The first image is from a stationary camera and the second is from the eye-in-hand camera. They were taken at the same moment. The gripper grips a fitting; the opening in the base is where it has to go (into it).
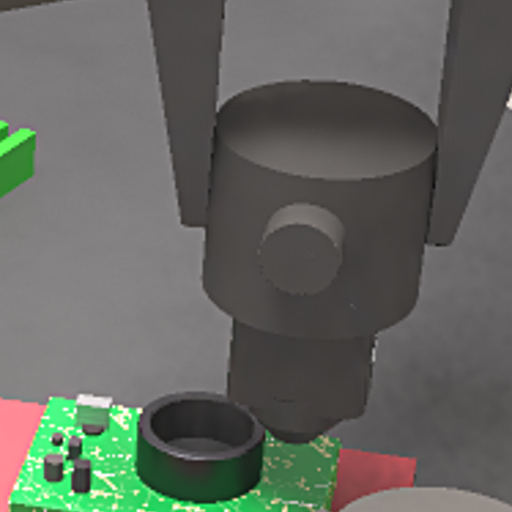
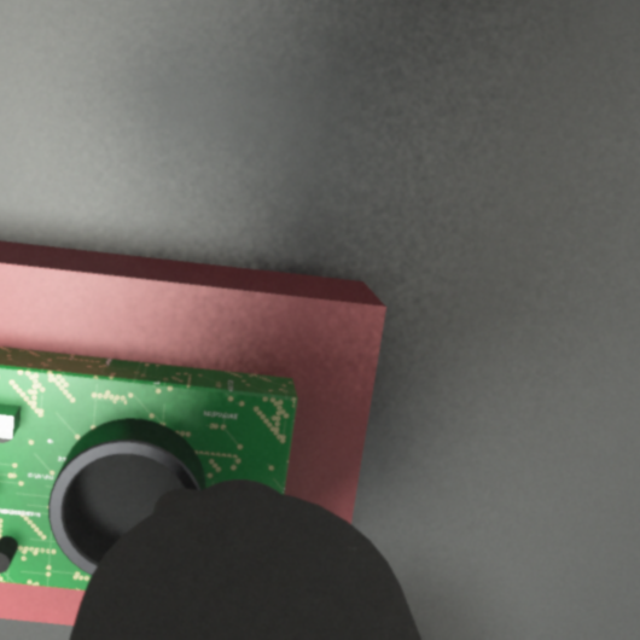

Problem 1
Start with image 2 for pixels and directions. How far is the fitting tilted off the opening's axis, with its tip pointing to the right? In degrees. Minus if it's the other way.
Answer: 0
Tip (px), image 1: [294, 431]
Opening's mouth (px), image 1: [201, 424]
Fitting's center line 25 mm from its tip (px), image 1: [303, 340]
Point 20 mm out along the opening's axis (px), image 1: [207, 351]
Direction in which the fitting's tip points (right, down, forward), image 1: [-0.01, 0.83, 0.56]
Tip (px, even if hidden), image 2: [238, 520]
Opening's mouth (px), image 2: [126, 514]
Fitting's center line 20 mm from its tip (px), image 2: [240, 574]
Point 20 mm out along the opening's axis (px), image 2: [112, 567]
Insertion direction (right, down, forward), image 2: [0.00, -0.23, 0.97]
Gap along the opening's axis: 1 mm
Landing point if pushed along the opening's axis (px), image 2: [238, 518]
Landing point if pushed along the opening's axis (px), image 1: [293, 433]
